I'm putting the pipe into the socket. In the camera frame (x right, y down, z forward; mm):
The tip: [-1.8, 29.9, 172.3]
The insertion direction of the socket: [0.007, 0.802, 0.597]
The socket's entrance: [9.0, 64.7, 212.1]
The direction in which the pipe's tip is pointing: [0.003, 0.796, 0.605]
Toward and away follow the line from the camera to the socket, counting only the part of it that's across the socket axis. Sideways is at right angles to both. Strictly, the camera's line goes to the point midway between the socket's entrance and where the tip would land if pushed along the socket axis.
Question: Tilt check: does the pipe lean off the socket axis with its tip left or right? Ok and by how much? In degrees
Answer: 0 degrees
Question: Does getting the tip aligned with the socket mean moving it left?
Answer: no
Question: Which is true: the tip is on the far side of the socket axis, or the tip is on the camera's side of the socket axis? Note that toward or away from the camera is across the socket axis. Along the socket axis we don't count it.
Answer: camera's side
